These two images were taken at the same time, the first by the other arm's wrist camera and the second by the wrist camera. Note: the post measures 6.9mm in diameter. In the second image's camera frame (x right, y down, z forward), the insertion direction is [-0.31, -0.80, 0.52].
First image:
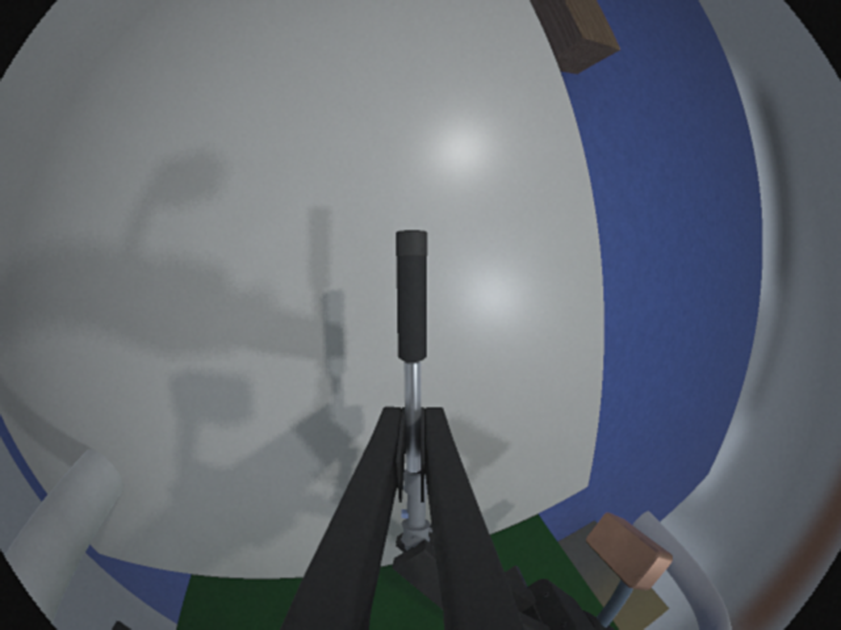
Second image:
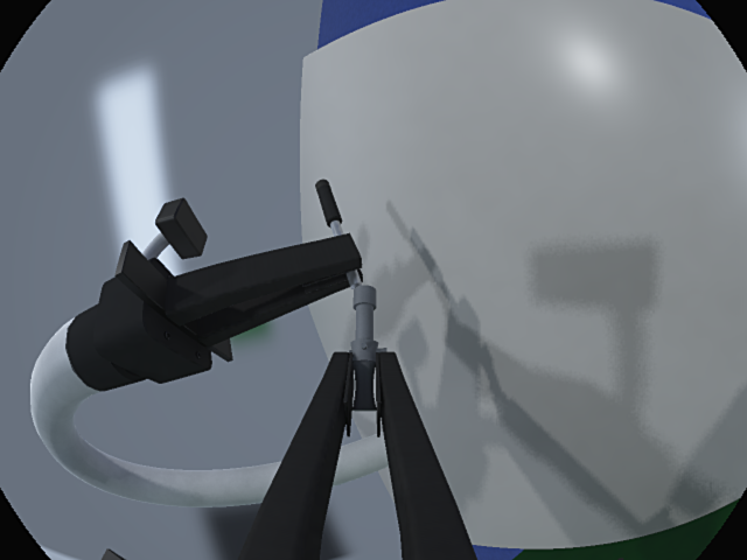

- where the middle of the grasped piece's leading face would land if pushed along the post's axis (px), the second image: (363, 285)
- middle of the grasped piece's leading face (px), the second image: (364, 290)

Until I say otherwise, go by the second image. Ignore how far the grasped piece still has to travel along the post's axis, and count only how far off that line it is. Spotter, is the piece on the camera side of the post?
Yes

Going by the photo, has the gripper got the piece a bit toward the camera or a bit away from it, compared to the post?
A bit toward the camera, 1 mm.
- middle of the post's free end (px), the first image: (413, 470)
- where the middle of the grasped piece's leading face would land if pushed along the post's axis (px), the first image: (417, 465)
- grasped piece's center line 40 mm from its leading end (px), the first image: (415, 536)

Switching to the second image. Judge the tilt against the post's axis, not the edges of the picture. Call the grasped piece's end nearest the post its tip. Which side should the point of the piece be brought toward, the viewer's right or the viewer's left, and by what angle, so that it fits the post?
The viewer's left, 17.9°

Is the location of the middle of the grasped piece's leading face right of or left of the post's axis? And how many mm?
right, 4 mm

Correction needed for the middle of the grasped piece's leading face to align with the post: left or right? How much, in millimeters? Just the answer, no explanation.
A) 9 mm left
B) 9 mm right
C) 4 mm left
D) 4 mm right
C
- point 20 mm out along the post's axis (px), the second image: (367, 318)
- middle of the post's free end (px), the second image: (357, 288)
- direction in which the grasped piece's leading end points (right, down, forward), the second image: [-0.01, -0.85, 0.52]
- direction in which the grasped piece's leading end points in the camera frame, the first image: [0.03, -0.99, 0.12]
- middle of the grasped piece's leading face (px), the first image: (417, 471)
